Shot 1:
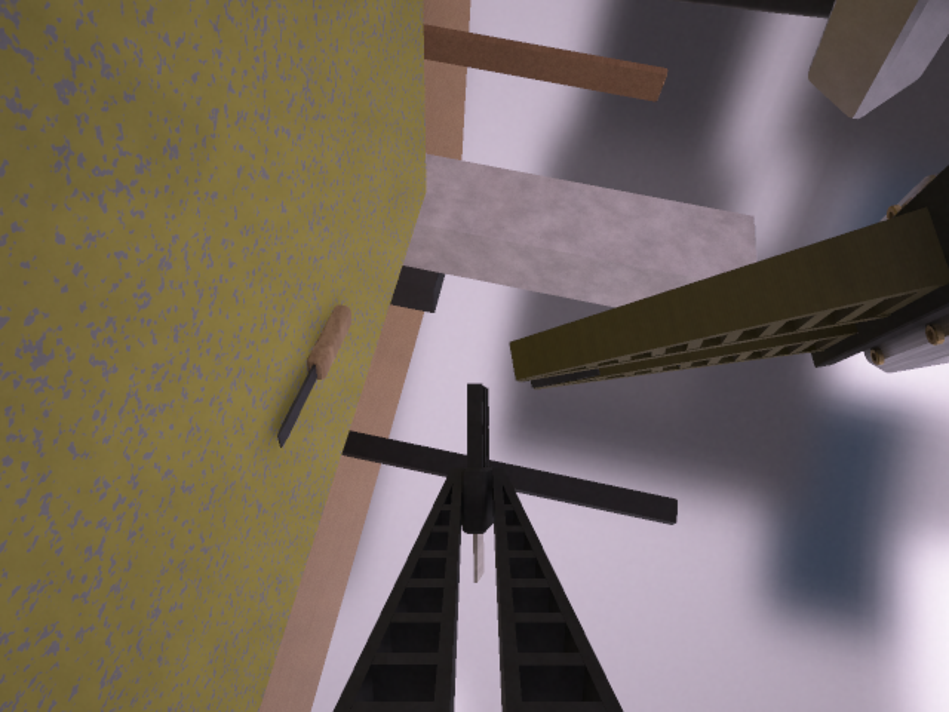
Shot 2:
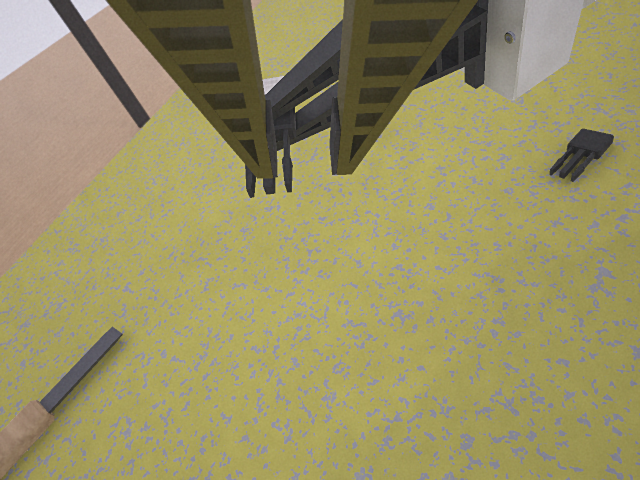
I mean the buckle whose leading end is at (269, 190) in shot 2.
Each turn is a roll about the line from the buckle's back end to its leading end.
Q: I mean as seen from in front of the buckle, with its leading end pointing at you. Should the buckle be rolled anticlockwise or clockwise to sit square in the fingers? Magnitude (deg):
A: anticlockwise, 9.2 degrees
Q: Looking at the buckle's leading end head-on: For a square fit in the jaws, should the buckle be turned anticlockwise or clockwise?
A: anticlockwise
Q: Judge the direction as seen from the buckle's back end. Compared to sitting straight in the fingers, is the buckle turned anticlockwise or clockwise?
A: anticlockwise
